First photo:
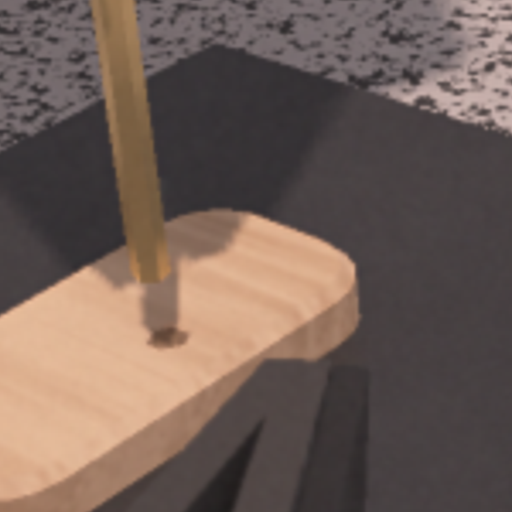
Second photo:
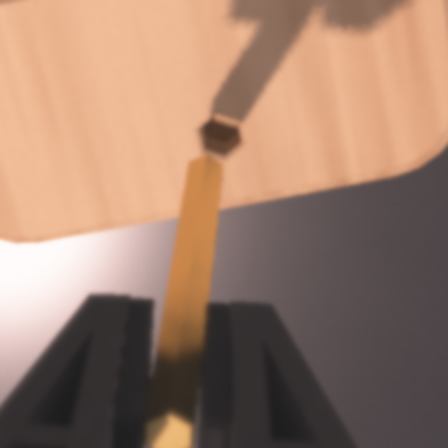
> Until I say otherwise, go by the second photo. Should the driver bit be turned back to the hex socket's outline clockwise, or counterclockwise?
counterclockwise
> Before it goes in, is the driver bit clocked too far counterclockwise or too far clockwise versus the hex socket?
clockwise
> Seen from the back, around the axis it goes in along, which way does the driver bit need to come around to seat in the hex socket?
Counterclockwise
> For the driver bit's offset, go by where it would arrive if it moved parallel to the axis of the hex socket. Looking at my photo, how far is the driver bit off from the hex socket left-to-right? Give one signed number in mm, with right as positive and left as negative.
-1.2 mm
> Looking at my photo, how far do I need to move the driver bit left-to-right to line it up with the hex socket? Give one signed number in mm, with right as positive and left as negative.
+1.2 mm
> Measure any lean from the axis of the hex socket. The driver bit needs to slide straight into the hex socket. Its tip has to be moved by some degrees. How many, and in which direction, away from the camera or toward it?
4 degrees, away from the camera.
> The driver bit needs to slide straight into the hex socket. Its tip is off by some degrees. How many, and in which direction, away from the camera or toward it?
4 degrees, toward the camera.
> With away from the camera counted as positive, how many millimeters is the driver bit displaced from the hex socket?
1.0 mm
